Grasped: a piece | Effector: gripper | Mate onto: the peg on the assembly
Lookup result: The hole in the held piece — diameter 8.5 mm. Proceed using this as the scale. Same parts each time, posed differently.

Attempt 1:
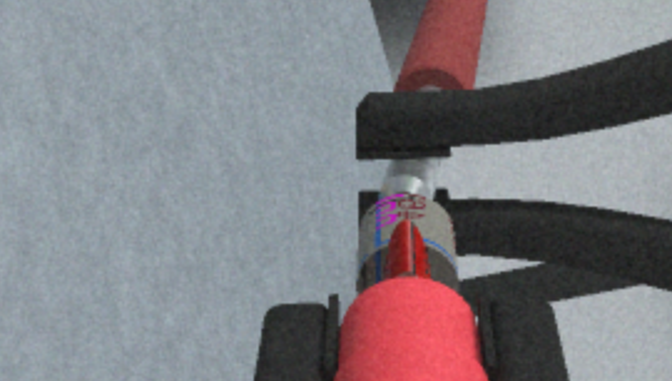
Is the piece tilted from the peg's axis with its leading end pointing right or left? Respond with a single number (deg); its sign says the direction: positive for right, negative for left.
-7.8
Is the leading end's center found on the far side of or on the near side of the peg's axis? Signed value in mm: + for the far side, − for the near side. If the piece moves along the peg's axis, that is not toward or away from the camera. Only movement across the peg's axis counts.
-0.6
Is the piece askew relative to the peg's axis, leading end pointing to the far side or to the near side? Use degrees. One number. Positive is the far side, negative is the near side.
-5.5
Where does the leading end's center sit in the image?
x=406, y=234

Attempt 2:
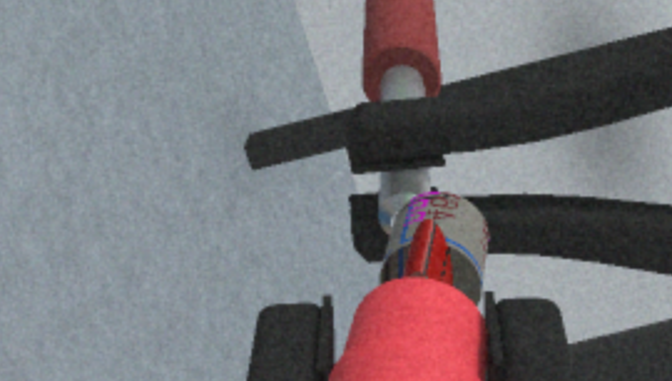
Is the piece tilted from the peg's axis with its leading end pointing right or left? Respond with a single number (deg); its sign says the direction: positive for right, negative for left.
+8.3
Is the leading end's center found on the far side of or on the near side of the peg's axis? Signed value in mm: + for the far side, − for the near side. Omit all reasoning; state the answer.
-5.1
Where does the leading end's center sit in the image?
x=440, y=232

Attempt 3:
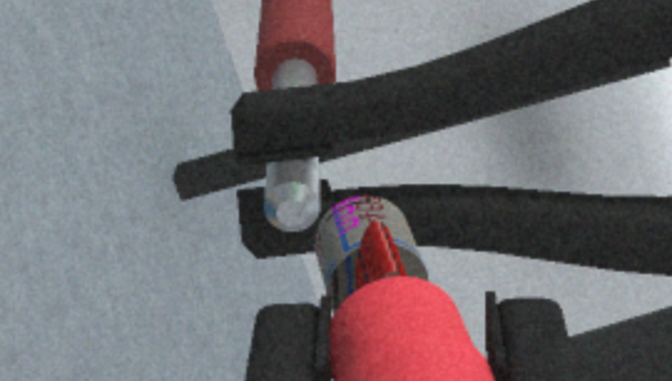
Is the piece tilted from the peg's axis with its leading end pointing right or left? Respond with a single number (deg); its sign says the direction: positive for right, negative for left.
-7.1
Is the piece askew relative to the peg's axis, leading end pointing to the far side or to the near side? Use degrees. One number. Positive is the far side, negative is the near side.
+0.3
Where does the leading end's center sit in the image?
x=361, y=237

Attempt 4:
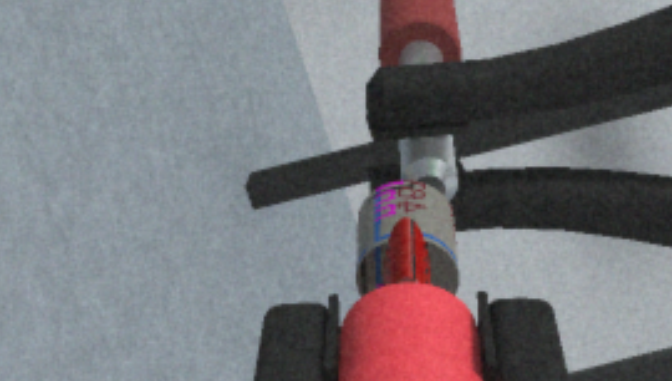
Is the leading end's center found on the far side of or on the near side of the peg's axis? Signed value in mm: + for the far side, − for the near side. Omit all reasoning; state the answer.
+1.8
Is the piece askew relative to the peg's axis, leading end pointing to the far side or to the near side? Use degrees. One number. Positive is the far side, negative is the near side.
-7.2
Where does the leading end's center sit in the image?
x=405, y=219

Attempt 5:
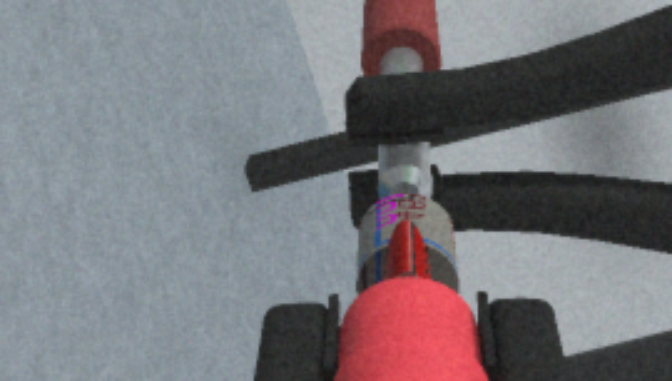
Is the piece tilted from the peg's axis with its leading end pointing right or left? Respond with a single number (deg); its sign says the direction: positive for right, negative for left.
0.0
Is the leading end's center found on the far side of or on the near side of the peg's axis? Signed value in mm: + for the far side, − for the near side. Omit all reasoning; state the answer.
0.0
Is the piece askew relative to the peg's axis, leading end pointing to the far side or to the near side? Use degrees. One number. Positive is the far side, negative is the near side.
0.0
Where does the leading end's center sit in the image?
x=406, y=234

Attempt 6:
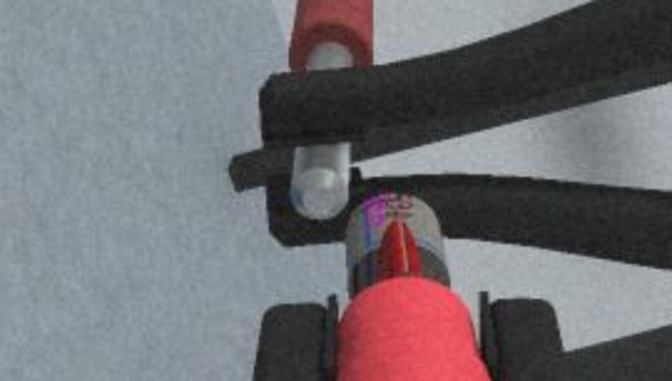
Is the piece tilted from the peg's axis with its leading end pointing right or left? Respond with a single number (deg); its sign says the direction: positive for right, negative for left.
-2.7
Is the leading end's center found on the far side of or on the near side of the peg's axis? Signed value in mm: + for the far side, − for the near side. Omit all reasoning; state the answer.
+4.7
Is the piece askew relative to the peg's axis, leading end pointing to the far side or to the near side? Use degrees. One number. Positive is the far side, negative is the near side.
0.0
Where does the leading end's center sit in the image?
x=392, y=234

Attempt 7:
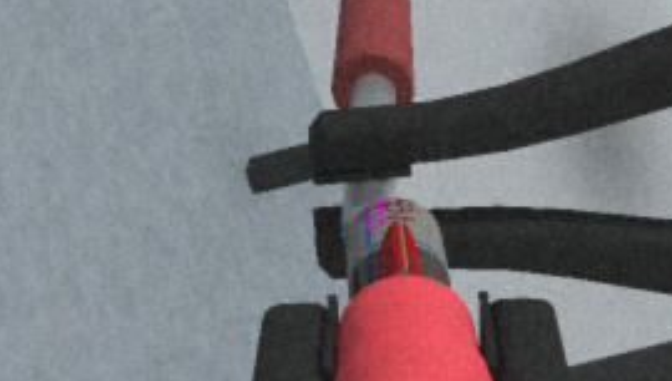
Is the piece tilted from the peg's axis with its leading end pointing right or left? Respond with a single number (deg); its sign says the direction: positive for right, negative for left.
-3.1
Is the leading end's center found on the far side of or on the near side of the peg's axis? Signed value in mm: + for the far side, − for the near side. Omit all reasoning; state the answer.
-0.9
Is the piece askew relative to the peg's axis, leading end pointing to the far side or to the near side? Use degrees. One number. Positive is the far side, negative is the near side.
+2.2
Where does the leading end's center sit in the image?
x=393, y=240

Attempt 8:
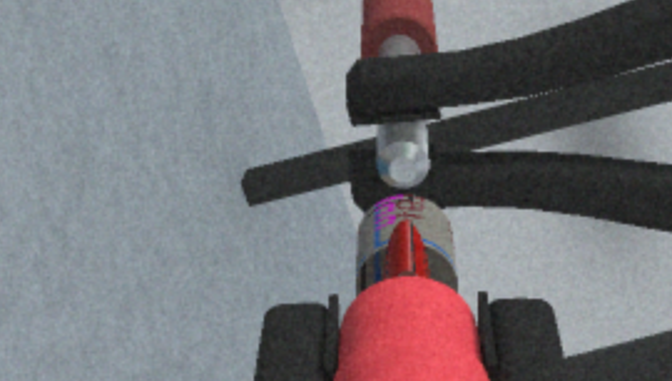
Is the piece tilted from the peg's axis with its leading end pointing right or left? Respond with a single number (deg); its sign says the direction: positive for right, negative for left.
-0.1
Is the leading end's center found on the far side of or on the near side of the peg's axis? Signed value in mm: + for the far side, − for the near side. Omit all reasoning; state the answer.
-0.1
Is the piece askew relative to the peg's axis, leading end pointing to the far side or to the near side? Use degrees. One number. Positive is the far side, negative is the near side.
0.0
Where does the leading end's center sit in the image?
x=404, y=236
